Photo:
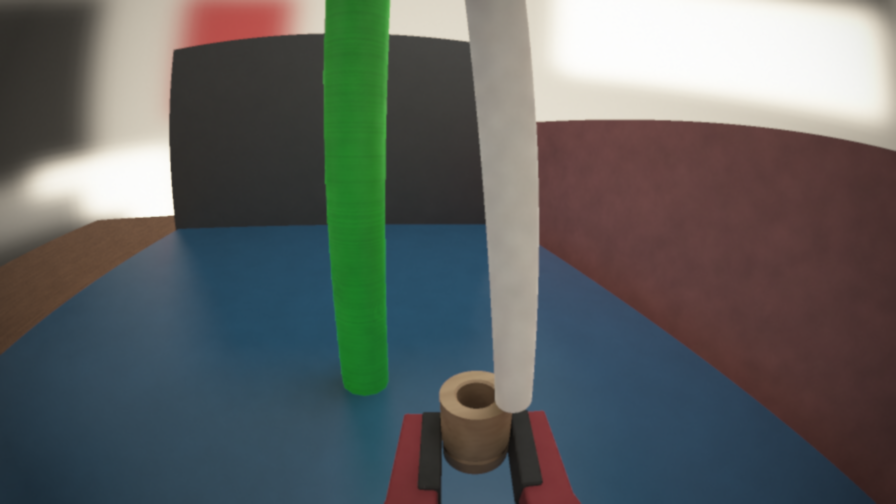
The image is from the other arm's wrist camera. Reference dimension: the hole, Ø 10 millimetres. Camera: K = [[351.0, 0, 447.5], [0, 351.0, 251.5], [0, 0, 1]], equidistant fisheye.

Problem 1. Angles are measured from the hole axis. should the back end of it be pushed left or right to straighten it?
right
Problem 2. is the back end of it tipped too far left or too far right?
left
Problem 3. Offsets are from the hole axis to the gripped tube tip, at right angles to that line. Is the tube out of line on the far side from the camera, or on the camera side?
On the camera side, 3 mm.
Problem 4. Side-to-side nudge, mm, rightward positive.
-9 mm
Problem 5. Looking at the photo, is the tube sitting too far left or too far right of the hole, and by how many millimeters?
Too far right, 9 mm
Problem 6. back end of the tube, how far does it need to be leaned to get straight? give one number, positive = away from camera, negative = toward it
+9°
